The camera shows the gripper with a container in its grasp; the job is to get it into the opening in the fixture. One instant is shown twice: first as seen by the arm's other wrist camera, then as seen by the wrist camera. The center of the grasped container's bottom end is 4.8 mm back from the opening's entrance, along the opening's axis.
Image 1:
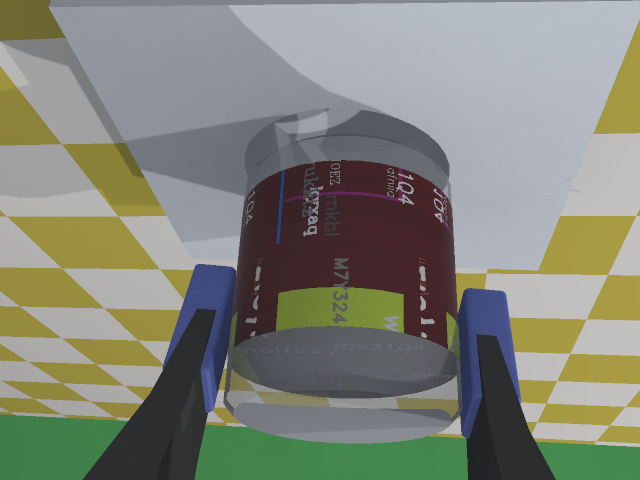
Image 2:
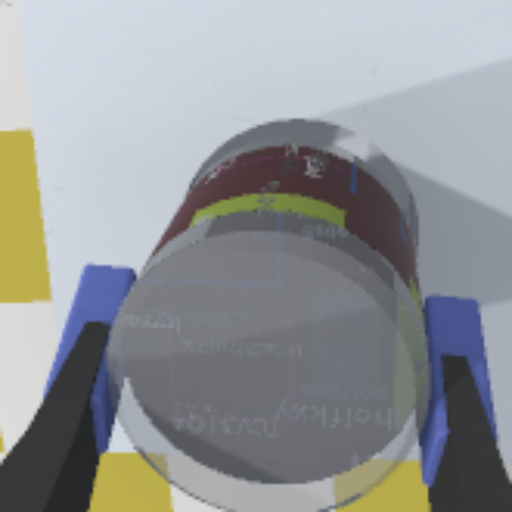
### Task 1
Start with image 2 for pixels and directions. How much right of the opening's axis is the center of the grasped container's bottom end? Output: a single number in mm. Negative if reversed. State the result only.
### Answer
-0.7

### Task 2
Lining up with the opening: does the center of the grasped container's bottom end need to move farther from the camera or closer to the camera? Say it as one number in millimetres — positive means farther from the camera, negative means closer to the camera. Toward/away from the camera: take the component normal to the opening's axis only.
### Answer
-1.1

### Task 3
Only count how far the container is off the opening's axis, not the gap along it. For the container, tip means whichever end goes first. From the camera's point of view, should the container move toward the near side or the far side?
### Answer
Toward the near side.
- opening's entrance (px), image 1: (345, 172)
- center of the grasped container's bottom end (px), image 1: (347, 188)
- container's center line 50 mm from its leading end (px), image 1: (341, 417)
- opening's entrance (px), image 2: (298, 236)
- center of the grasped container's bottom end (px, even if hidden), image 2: (292, 251)
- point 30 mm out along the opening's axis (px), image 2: (292, 304)
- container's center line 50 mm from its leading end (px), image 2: (263, 389)
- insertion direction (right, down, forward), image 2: [0.09, -0.36, 0.93]
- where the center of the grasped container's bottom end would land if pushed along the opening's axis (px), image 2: (293, 241)
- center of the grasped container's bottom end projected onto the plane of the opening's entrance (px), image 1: (349, 170)
